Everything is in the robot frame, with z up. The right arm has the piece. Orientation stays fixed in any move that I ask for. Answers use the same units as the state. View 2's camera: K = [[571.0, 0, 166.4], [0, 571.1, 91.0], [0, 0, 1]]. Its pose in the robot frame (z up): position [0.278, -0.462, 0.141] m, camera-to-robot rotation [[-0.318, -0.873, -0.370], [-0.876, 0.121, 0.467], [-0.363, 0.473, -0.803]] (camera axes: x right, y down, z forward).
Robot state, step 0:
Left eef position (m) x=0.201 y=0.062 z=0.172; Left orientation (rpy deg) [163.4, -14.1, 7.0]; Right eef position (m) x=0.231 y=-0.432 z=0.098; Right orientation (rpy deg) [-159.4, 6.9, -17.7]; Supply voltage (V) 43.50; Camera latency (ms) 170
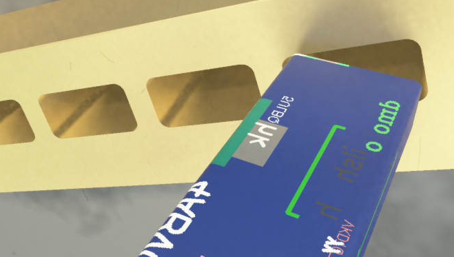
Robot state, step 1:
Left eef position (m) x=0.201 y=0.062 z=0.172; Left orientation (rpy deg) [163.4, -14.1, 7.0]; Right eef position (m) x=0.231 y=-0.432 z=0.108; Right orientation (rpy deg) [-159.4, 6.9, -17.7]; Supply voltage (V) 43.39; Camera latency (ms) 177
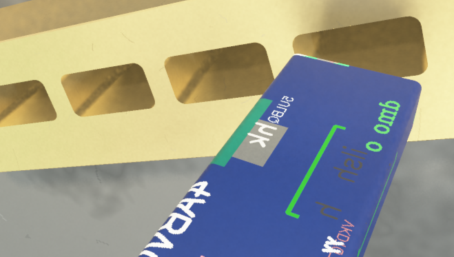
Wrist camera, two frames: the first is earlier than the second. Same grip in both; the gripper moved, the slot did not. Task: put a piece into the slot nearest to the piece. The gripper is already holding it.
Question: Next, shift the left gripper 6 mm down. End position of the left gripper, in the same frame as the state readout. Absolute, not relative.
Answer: x=0.201 y=0.062 z=0.166
